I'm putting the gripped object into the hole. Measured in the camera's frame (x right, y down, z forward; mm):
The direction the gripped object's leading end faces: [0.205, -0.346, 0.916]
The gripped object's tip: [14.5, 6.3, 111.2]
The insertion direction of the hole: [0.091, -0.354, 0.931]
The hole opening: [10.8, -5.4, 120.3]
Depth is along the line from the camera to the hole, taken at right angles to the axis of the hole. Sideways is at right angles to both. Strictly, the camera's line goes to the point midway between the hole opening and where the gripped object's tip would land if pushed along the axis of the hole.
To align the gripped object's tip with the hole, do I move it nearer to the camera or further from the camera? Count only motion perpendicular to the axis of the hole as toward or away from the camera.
nearer
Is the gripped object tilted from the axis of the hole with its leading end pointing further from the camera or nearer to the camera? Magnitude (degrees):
1° further
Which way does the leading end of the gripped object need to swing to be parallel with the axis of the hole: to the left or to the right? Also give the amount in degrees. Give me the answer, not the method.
7° left
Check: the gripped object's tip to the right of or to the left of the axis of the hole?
right
